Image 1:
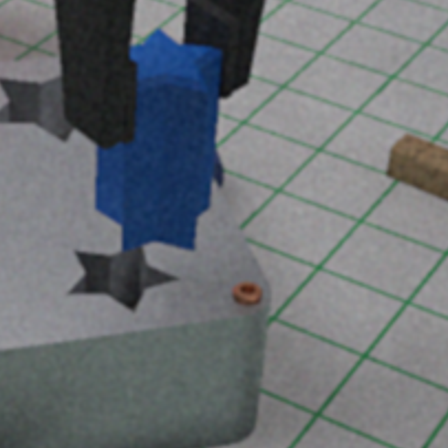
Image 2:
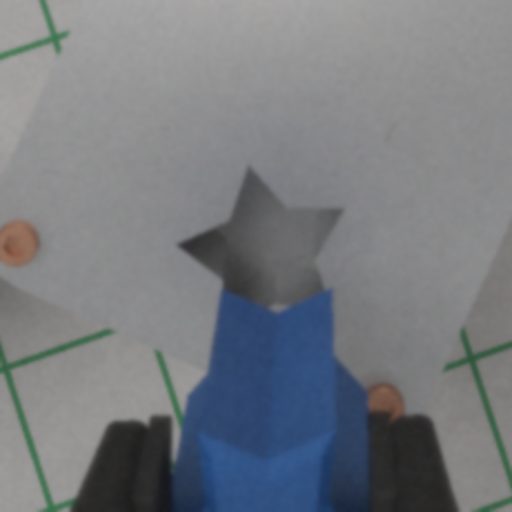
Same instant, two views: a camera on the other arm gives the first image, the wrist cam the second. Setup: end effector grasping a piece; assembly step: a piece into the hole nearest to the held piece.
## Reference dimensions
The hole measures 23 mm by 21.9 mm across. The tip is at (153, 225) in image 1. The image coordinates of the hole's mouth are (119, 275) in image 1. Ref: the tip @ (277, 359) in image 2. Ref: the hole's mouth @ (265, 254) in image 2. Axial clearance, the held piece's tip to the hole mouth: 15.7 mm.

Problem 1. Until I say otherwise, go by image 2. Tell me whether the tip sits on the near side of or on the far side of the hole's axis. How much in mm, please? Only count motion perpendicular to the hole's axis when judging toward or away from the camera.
7.4 mm to the far side

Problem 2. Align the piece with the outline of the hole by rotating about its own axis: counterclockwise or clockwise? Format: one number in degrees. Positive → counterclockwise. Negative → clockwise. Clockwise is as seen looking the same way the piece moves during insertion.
-25

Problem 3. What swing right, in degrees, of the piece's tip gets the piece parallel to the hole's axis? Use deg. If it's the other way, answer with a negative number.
-1

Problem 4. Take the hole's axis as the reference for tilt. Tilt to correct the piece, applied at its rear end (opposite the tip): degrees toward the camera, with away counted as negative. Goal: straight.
2°
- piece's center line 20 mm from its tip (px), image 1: (159, 137)
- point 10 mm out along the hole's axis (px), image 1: (120, 234)
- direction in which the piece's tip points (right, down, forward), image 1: [-0.04, 0.74, 0.67]
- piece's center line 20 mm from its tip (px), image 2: (272, 443)
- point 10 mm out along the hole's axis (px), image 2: (265, 281)
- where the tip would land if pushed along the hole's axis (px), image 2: (278, 310)
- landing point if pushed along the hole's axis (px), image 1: (150, 291)

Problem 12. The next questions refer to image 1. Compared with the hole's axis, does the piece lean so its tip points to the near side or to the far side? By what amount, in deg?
3 degrees to the far side

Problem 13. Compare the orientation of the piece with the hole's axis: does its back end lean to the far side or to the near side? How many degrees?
3 degrees to the near side

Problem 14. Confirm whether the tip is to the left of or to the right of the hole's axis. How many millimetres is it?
6.1 mm right

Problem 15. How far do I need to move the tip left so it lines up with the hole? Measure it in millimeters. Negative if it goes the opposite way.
+6.1
